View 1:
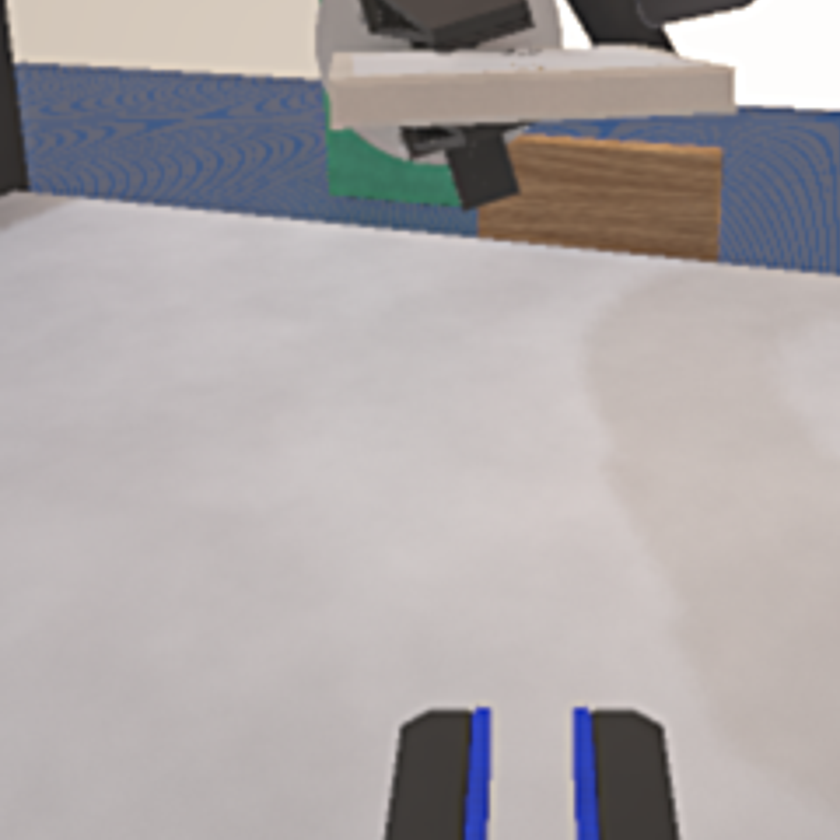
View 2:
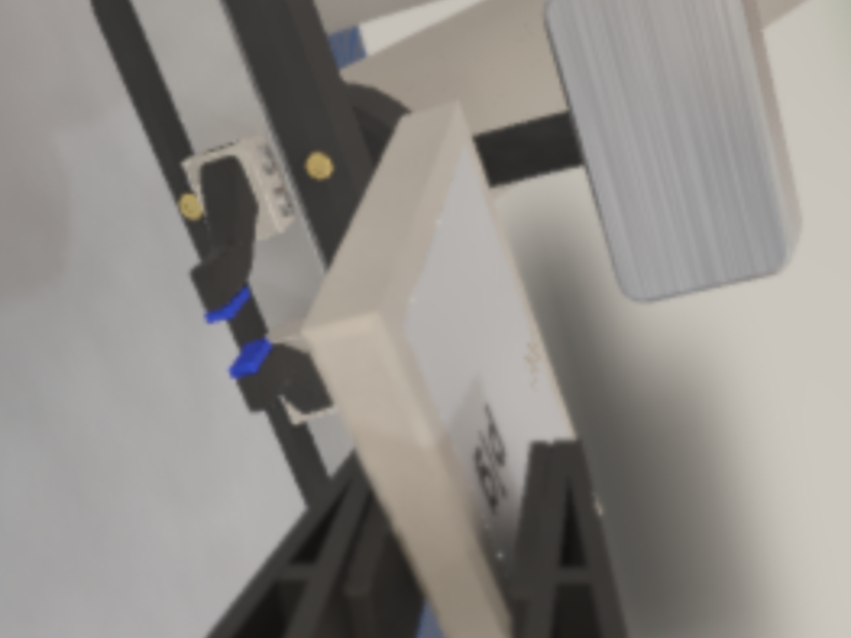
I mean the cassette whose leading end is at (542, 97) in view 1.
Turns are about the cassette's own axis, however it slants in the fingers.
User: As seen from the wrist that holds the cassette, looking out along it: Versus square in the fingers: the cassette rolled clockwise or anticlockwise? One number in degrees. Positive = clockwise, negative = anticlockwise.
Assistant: -15
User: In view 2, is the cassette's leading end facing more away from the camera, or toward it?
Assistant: away
